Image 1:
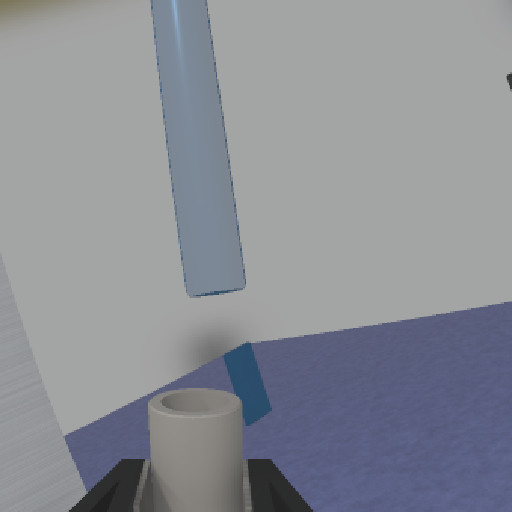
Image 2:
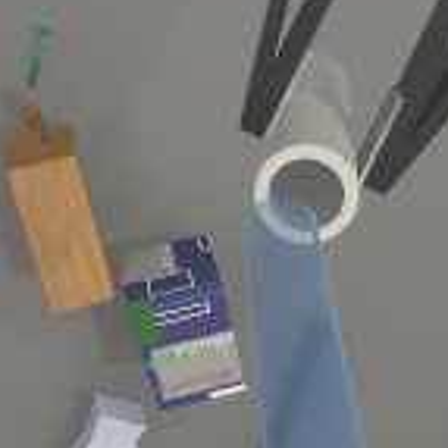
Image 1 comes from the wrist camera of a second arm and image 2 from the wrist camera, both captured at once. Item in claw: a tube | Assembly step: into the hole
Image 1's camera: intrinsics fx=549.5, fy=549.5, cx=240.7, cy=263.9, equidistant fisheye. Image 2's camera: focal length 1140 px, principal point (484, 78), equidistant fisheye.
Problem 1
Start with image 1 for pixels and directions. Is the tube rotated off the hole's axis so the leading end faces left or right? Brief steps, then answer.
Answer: Leading end at (216, 292)
50 mm back along its center line: (184, 50)
If it were straight, that would be at (216, 42)
The difference has a component of 31.9 px left
At about 4.94 px/mm, that's 31.9 / 4.94 = 6.5 mm
Its back end leans asin(6.5 / 50) = 7° that way, so its leading end points right
Final answer: right

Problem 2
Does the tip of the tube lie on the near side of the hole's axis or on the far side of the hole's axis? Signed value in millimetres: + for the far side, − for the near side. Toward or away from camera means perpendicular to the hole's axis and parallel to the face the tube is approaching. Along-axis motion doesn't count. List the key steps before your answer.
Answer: Image 1: leading end at (216, 292), hole at (194, 401)
Image 2: leading end at (280, 226), hole at (306, 195)
Let g be the gap along the axis, d the offset away from image 1's camera, and s the offset to the right in image 1
s ≈ 4.7 mm
In image 1 it looks 20.8 mm out along the axis: 0.95 g + 0.31 d - 0.01 s = 20.8
In image 2 it looks 5.1 mm out along the axis: 0.34 g + 0.87 d - 0.36 s = 5.1
Solving: g = 22.2 mm, d = -0.9 mm
Final answer: -0.9

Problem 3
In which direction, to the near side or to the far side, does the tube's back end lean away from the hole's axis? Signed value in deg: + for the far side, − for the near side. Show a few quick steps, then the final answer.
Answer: If it were straight, the tube would be seen about 83° from end-on
It's seen about 87° from end-on
Its back end leans 87 - 83 = 4° to the far side, so its leading end points to the near side
Final answer: 4

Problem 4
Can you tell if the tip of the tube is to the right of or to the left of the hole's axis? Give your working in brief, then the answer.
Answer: Leading end at (216, 292), hole at (194, 401)
Gap along the axis ≈ 22.2 mm
Pushed straight in, it lands at (218, 401)
Its miss has a component of 23.2 px right
Scale that way ≈ 4.94 px/mm
Offset = 23.2 / 4.94 = 4.7 mm
Final answer: right
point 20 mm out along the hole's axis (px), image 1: (193, 303)
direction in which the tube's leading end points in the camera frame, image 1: [0.14, 0.99, 0.01]
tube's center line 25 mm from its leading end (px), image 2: (292, 309)
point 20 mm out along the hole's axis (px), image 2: (305, 236)
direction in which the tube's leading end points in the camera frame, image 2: [-0.22, -0.35, 0.91]
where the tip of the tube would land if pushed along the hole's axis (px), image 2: (284, 181)
